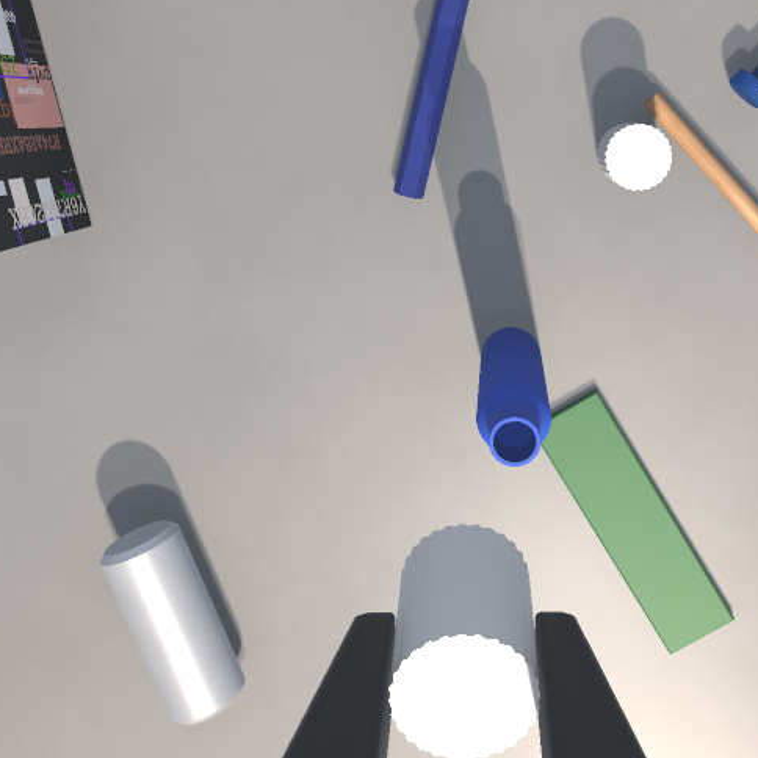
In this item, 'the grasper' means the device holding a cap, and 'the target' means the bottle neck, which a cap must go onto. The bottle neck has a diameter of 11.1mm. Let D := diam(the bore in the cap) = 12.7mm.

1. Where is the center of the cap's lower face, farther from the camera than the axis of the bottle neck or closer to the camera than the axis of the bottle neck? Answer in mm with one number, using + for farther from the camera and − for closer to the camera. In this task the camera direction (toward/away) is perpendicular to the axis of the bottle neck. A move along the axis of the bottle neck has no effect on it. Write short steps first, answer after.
Leading end at (465, 580), bottle neck at (514, 441)
Gap along the axis ≈ 77.6 mm
Pushed straight on, it lands at (478, 406)
Its miss has a component of 35.4 px closer to the camera
Scale that way ≈ 4.59 px/mm
Offset = 35.4 / 4.59 = 7.7 mm
So: -7.7
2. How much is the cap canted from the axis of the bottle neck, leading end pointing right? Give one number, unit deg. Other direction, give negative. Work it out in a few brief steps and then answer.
Leading end at (465, 580)
20 mm back along its center line: (464, 687)
If it were straight, that would be at (459, 664)
The difference has a component of 5.7 px right
At about 8.92 px/mm, that's 5.7 / 8.92 = 0.6 mm
Its rear end leans asin(0.6 / 20) = 2° that way, so its leading end points left
So: -2
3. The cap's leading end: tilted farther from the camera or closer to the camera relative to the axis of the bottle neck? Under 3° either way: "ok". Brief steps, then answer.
Leading end at (465, 580)
20 mm back along its center line: (464, 687)
If it were straight, that would be at (459, 664)
The difference has a component of 24.3 px farther from the camera
At about 8.27 px/mm, that's 24.3 / 8.27 = 2.9 mm
Its rear end leans asin(2.9 / 20) = 8° that way, so its leading end points closer to the camera
So: Closer
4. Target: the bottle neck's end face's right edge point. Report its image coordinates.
(541, 442)
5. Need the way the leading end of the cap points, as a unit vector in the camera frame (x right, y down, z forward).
[-0.02, -0.29, 0.96]
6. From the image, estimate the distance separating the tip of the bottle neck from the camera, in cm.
21.2 cm
